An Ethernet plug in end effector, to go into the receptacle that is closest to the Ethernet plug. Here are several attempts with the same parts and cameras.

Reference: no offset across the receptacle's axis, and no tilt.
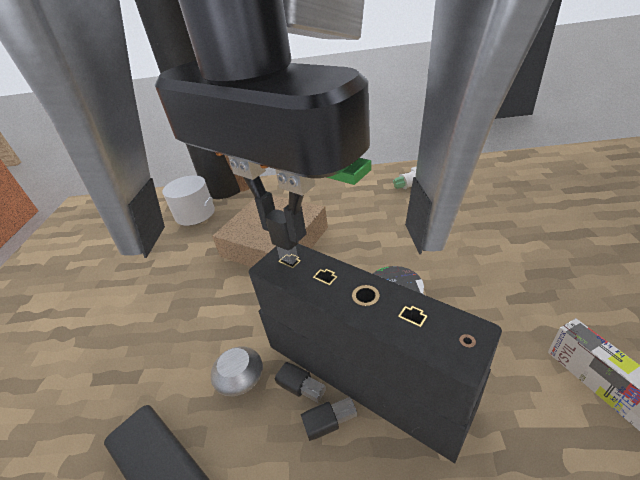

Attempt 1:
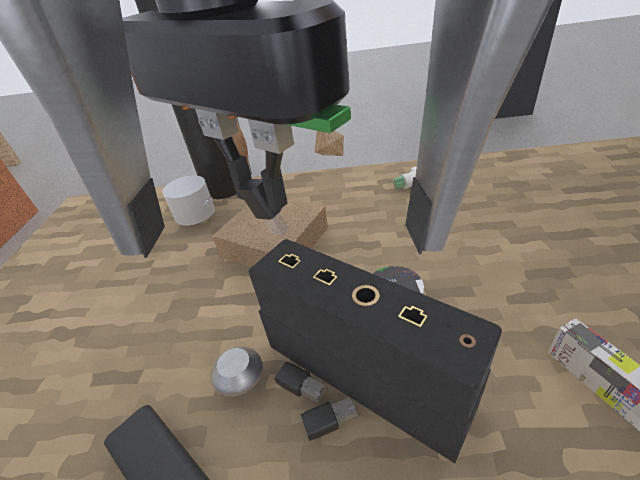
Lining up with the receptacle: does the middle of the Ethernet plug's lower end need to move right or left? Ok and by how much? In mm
1 mm right

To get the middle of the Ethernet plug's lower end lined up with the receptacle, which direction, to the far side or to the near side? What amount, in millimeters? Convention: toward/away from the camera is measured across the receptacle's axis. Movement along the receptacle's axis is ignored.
4 mm to the far side

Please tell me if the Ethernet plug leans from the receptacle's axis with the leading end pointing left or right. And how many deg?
16° right

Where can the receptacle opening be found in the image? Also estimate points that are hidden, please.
(289, 261)

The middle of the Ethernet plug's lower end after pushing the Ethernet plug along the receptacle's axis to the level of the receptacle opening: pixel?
(288, 265)

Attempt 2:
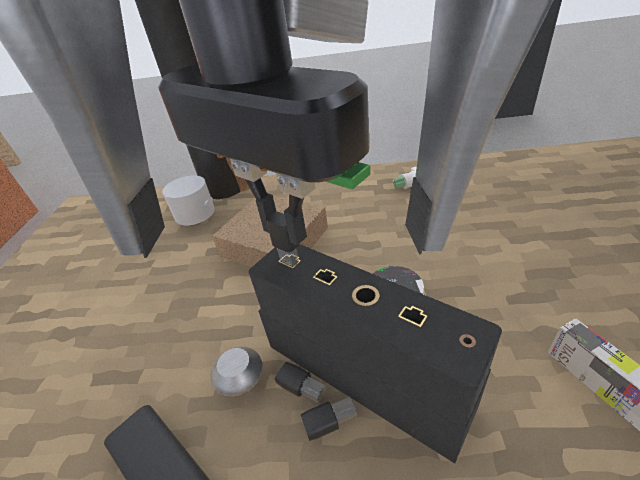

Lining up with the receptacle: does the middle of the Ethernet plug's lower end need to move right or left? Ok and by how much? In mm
0 mm

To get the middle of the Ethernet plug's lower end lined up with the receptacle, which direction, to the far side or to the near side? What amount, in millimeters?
0 mm

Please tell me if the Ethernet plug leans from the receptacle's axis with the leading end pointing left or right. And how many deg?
0°

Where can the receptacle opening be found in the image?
(289, 261)

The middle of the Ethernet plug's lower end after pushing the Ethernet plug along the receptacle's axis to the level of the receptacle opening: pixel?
(289, 261)

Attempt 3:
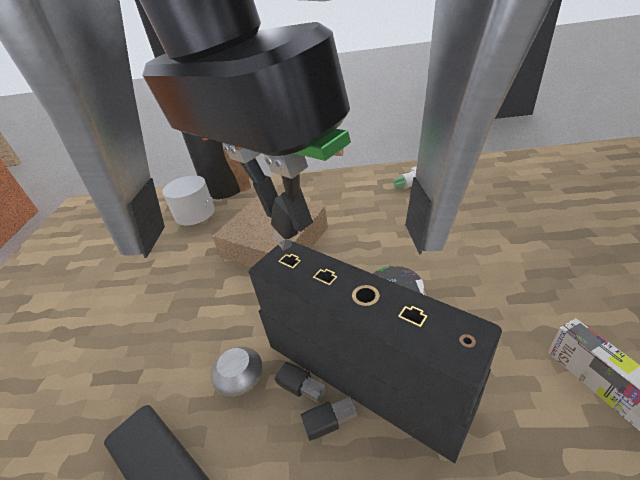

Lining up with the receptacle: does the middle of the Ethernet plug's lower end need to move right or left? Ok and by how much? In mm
2 mm right

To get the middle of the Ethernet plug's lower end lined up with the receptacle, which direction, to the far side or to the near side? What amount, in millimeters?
2 mm to the far side

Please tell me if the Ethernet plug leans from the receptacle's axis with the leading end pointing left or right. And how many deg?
14° left

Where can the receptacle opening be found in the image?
(289, 261)

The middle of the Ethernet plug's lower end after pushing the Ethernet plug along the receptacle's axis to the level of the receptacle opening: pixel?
(286, 263)
